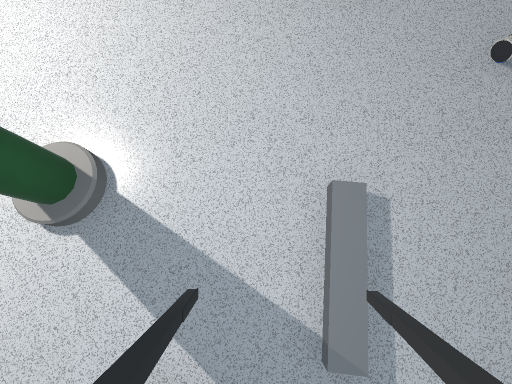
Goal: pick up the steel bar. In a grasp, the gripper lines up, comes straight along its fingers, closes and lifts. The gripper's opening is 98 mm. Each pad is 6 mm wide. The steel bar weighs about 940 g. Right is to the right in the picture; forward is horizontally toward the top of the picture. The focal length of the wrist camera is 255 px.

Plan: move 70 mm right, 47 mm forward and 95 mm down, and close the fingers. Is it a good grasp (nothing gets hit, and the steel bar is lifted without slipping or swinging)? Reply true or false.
false
